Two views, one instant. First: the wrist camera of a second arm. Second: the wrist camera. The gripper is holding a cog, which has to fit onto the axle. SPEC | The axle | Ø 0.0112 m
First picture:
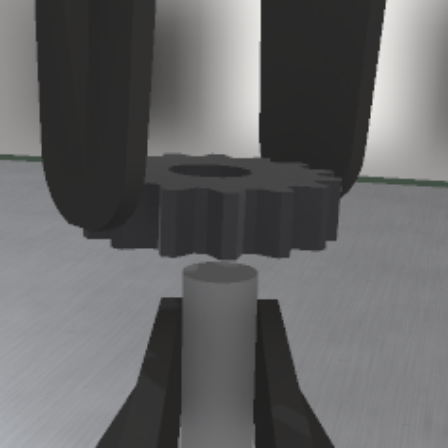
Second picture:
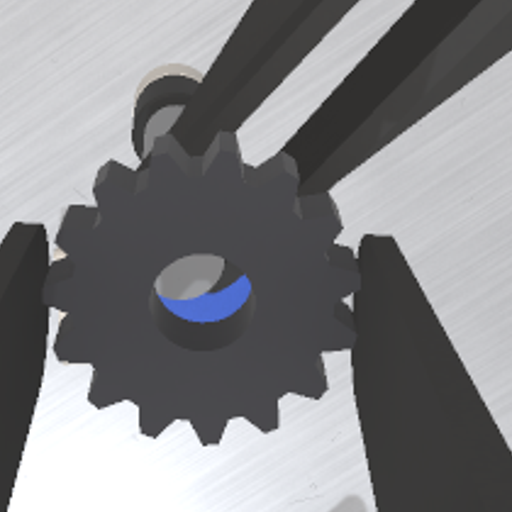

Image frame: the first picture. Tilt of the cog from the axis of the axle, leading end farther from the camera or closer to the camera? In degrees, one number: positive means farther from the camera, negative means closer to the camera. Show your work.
If it were straight, the cog would be seen about 76° from end-on
It's seen about 78° from end-on
Its tail end leans 78 - 76 = 2° farther from the camera, so its leading end points closer to the camera
Final answer: -2
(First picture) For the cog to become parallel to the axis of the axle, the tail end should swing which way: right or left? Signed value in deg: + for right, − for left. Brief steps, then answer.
Leading end at (207, 229)
10 mm back along its center line: (210, 160)
If it were straight, that would be at (209, 160)
The difference has a component of 1.7 px right
At about 7.12 px/mm, that's 1.7 / 7.12 = 0.2 mm
Its tail end leans asin(0.2 / 10) = 1° that way, so its leading end points left
Final answer: -1
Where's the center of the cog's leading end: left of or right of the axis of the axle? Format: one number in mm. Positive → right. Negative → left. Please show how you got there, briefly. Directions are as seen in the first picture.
Leading end at (207, 229), axle at (220, 271)
Gap along the axis ≈ 6.8 mm
Pushed straight on, it lands at (207, 275)
Its miss has a component of 13.1 px left
Scale that way ≈ 6.83 px/mm
Offset = 13.1 / 6.83 = 1.9 mm
Final answer: -1.9
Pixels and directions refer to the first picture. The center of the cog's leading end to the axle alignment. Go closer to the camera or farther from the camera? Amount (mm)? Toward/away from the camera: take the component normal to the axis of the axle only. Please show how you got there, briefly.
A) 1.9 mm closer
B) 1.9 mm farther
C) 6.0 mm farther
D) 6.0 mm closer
The first picture: leading end at (207, 229), axle at (220, 271)
The second picture: leading end at (203, 276), axle at (180, 258)
Let g be the gap along the axis, d the offset away from the first picture's camera, and s the offset to the right in the first picture
s ≈ -1.9 mm
In the first picture it looks 6.0 mm out along the axis: 0.96 g + 0.28 d = 6.0
In the second picture it looks 2.7 mm across the axis (right is positive): -0.68 d - 0.73 s = 2.7
Solving: g = 6.8 mm, d = -1.9 mm
Final answer: B
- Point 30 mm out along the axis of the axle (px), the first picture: (224, 64)
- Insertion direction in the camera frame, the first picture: [-0.02, 0.96, 0.29]
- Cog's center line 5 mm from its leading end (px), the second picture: (202, 292)
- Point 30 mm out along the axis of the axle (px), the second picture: (184, 356)
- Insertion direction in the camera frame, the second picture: [-0.04, -0.31, 0.95]
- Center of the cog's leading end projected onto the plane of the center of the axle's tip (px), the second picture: (201, 257)
